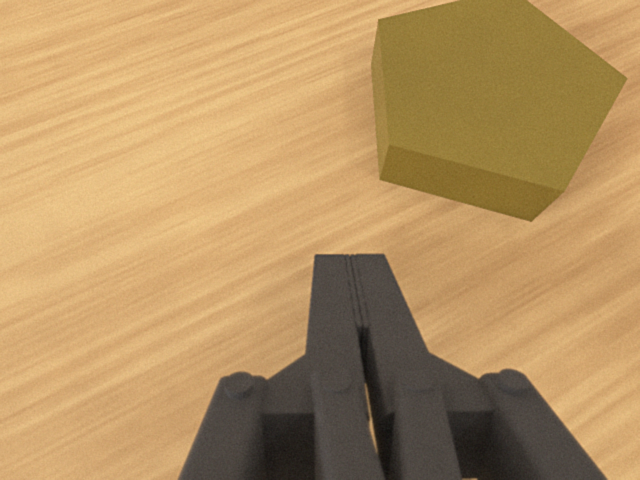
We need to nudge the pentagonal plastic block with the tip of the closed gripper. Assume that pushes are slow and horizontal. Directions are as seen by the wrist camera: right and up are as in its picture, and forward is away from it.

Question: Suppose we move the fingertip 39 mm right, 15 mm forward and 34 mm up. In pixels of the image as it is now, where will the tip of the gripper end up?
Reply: (471, 164)

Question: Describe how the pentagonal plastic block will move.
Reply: It slides, and turns counterclockwise by about 15° (seen from above).
